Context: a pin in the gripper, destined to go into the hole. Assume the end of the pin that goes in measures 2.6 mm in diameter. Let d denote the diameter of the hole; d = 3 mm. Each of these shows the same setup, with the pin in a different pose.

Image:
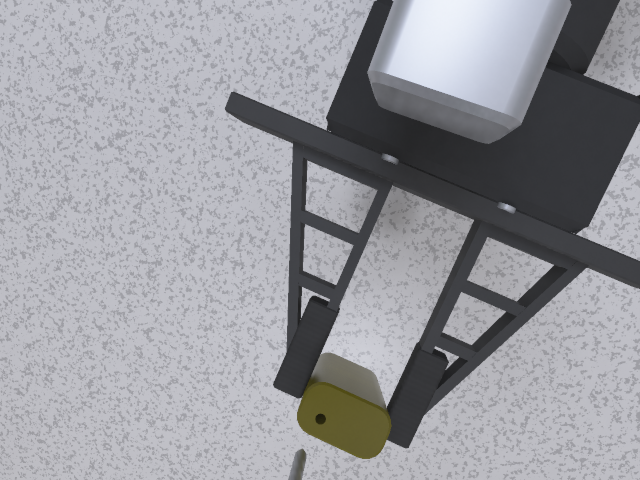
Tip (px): [302, 449]
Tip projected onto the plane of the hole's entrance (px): [308, 421]
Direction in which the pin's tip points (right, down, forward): [0.05, 0.07, 1.00]

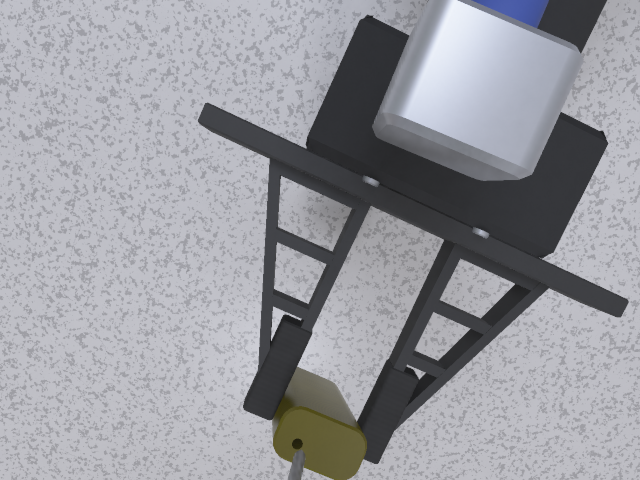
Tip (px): [301, 450]
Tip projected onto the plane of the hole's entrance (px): [295, 421]
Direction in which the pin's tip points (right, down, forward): [0.05, 0.07, 1.00]
